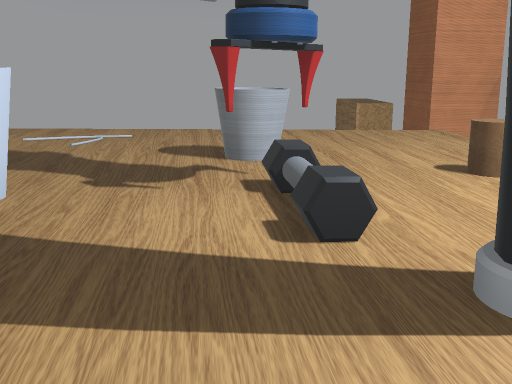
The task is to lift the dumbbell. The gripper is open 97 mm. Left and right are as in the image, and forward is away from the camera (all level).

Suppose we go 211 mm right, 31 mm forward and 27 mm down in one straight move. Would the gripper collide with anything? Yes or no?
Yes
